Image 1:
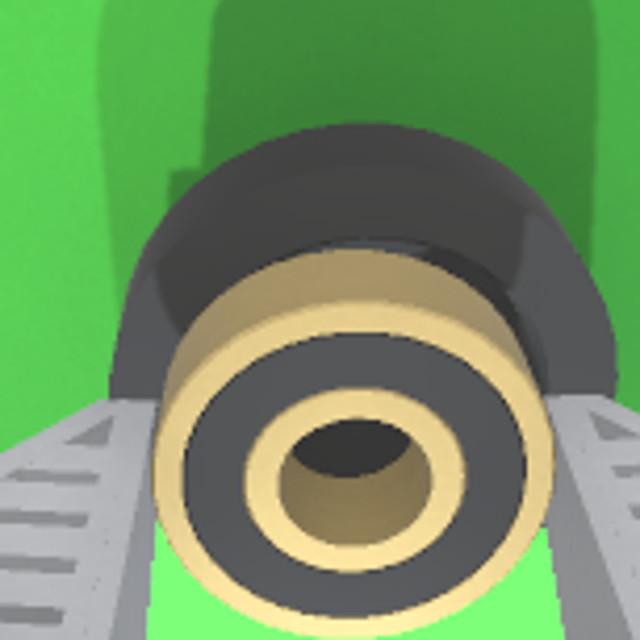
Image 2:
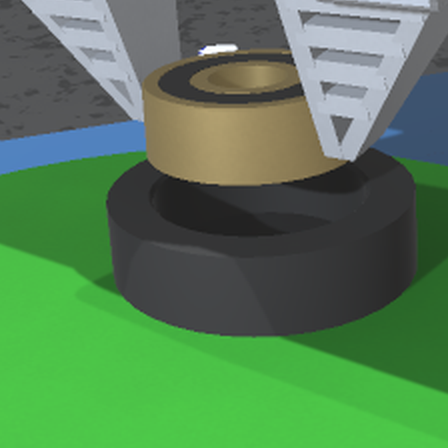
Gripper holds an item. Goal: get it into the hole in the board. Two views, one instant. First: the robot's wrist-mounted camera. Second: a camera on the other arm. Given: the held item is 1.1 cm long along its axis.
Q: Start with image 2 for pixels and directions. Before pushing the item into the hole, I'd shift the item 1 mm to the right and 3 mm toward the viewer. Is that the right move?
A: No. Tilt the item's back end 2° toward the viewer, pivoting on its leading end. Then make that move, and slide it straight in.
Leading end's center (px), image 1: (348, 419)
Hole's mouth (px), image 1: (367, 402)
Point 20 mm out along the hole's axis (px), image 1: (387, 525)
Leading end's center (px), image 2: (251, 147)
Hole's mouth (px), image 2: (258, 188)
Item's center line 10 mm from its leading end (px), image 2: (248, 84)
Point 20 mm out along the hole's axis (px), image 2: (250, 64)
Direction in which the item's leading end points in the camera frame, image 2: [0.09, 0.95, 0.29]
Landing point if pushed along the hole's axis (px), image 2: (253, 182)
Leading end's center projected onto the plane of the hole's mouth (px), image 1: (343, 387)
